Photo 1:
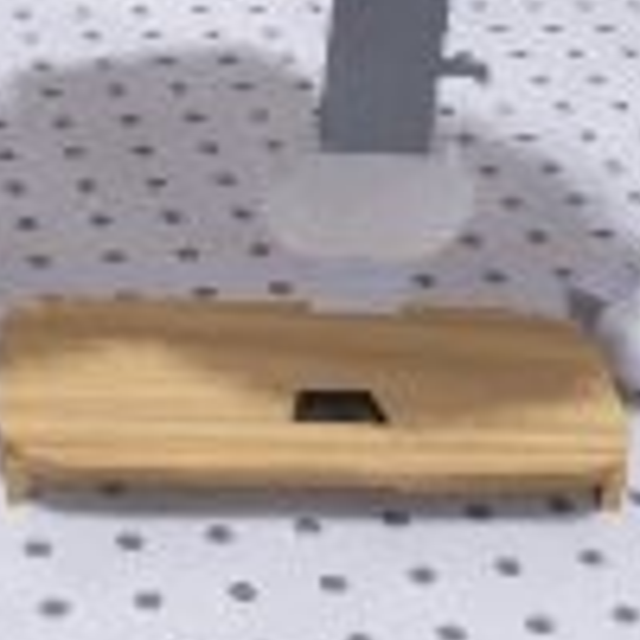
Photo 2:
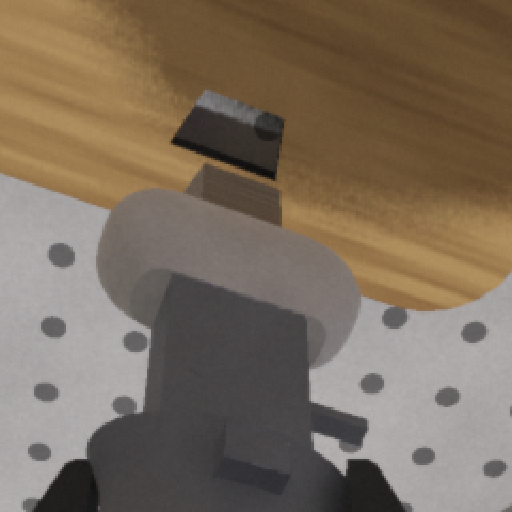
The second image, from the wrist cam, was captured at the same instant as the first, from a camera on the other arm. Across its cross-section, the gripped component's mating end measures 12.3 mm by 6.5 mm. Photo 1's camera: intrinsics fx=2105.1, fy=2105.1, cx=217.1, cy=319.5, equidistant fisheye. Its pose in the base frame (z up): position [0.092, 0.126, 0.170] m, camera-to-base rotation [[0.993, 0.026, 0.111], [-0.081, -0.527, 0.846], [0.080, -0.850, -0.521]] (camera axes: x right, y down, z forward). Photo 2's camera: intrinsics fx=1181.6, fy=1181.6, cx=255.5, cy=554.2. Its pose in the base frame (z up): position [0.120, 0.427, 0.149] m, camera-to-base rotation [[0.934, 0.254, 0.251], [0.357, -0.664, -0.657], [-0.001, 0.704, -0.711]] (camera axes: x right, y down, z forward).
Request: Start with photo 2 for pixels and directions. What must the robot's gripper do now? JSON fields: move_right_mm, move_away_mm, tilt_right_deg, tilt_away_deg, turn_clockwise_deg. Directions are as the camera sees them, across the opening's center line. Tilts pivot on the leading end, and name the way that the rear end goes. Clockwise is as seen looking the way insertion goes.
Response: {"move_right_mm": -0.1, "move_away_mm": 0.2, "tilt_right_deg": 0, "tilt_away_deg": 0, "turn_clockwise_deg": 0}
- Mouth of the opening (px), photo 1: (337, 407)
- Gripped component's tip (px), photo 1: (351, 302)
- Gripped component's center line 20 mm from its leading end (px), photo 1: (369, 171)
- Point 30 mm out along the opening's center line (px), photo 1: (362, 218)
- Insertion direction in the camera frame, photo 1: [-0.08, 0.85, 0.52]
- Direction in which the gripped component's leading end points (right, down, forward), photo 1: [-0.08, 0.85, 0.52]
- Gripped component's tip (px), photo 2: (232, 200)
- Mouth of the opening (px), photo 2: (234, 133)
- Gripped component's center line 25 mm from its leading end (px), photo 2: (228, 326)
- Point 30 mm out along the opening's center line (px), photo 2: (230, 262)
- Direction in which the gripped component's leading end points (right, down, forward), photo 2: [0.00, -0.70, 0.71]
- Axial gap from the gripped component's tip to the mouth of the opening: 1.69 cm
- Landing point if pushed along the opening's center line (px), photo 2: (234, 132)
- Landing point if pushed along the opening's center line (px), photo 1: (337, 406)
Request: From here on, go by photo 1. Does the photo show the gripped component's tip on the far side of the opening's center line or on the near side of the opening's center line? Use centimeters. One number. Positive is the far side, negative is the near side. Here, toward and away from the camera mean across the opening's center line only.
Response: 0.02
